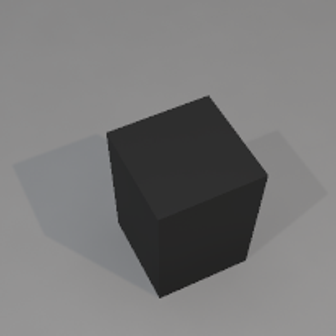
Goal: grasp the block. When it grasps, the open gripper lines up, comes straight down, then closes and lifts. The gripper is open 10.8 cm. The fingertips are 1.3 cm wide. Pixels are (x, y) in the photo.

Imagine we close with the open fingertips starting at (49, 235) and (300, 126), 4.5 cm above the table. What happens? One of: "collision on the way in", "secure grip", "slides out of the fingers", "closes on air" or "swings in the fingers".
secure grip
